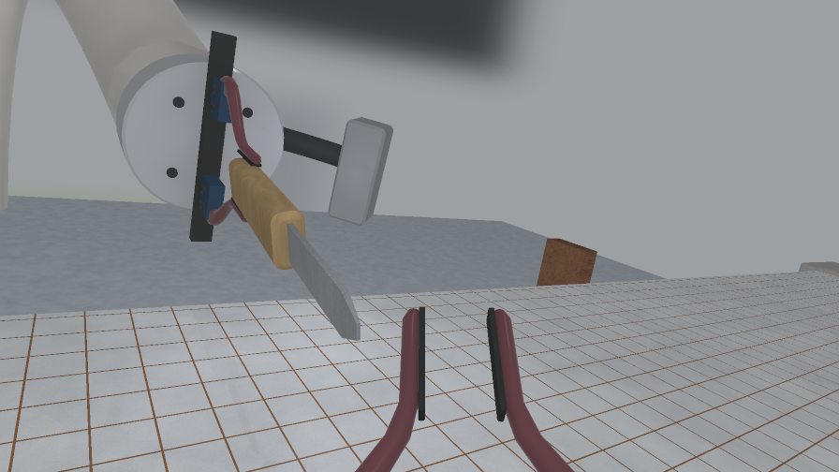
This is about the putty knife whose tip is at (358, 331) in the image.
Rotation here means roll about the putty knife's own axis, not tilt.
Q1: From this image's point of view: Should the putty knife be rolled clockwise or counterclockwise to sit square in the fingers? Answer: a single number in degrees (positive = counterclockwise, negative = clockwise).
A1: -12
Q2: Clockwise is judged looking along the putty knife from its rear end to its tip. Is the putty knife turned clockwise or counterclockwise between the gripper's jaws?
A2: clockwise
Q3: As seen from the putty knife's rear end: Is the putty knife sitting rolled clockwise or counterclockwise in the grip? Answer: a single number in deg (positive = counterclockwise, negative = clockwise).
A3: -12
